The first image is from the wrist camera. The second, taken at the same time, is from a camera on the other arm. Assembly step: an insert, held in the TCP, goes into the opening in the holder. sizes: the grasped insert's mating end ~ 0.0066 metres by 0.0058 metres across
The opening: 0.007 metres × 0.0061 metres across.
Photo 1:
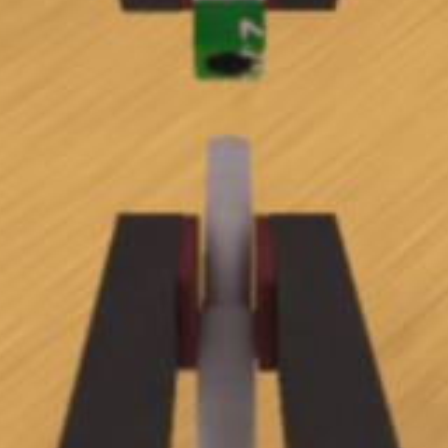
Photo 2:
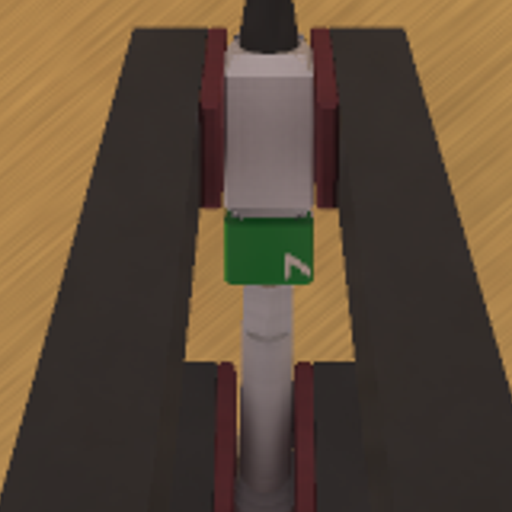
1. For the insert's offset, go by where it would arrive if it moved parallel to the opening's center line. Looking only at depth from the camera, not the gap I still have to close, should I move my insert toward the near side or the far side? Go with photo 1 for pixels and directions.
Toward the near side.
